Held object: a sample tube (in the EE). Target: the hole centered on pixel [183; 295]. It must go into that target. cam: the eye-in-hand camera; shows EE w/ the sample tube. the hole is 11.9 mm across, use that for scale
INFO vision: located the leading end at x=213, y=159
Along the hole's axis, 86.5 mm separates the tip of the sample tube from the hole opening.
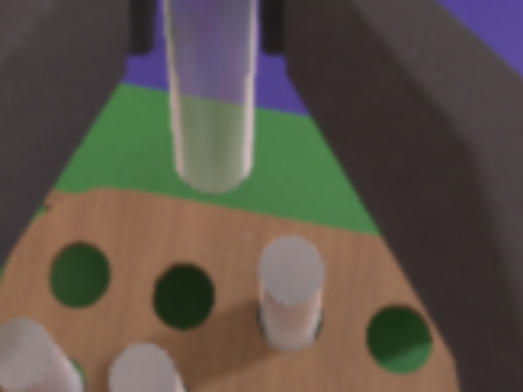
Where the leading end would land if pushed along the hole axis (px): x=232, y=289
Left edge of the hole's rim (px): x=150, y=295
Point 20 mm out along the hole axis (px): x=176, y=272
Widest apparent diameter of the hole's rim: 69 px
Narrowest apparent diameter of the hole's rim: 64 px
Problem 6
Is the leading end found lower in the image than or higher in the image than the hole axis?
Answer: Higher
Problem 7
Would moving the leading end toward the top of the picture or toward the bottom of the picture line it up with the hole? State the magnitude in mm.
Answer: 1.0 mm down
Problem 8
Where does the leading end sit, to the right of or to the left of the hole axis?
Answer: Right
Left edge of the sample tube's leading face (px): x=178, y=159
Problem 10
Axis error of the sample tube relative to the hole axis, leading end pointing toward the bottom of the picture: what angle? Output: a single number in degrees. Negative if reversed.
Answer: 10
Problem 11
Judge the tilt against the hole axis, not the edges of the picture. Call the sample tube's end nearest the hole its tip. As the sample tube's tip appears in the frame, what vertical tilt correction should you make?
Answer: Tip tilted up
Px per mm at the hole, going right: 5.5
